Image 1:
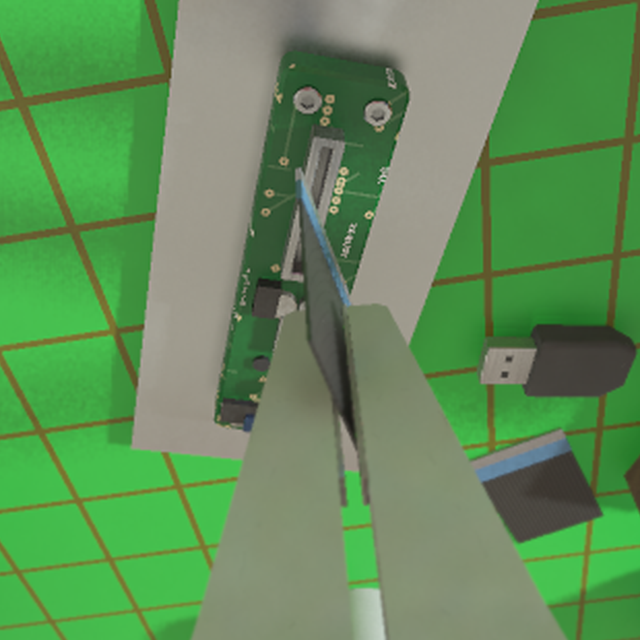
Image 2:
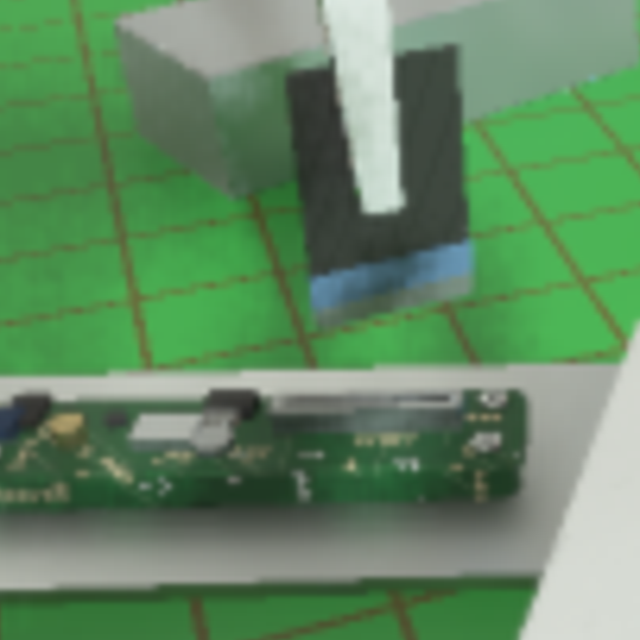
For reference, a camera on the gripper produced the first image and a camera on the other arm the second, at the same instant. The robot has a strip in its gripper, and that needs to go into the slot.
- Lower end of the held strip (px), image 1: (324, 236)
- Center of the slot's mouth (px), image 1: (311, 214)
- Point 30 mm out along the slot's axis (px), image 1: (319, 312)
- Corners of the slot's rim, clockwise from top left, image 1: (321, 147), (333, 149), (302, 274), (291, 272)
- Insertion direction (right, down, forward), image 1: [-0.05, -0.66, 0.75]
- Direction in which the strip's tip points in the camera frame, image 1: [-0.04, -0.62, 0.78]
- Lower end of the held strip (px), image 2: (396, 310)
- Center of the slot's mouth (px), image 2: (367, 399)
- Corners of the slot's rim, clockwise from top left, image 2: (284, 398), (451, 393), (450, 400), (281, 405)
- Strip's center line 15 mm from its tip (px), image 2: (388, 231)
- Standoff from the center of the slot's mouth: 18.0 mm
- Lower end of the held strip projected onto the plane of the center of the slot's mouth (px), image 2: (409, 398)
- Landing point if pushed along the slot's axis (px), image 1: (318, 182)

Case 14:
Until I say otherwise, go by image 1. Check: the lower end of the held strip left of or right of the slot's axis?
Right

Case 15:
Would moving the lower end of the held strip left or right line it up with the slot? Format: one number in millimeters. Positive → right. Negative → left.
-2.0

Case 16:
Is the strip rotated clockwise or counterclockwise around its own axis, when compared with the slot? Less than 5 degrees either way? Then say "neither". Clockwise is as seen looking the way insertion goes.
Counterclockwise

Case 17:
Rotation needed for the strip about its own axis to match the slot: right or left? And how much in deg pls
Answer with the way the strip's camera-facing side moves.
Right, 31 degrees

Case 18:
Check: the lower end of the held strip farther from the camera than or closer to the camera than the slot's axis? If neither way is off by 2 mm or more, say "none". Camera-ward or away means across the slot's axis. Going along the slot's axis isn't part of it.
Closer

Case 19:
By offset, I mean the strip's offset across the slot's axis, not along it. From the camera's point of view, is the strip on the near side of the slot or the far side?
The near side.

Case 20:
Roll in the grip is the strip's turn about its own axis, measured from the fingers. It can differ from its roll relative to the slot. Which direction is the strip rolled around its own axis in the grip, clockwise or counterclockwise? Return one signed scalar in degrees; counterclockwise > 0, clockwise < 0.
14

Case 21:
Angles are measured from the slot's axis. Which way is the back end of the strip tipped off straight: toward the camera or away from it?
The back end is tipped toward the camera.

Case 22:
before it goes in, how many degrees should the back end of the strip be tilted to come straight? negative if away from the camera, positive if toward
-3°
